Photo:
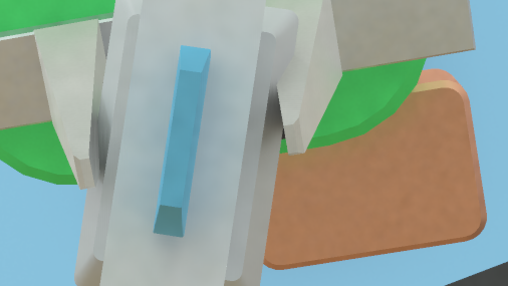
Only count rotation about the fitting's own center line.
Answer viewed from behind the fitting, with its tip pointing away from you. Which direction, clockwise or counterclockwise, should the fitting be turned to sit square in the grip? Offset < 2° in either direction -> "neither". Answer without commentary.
clockwise
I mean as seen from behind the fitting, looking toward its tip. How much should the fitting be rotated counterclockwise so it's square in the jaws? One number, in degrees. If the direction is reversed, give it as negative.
-17.8
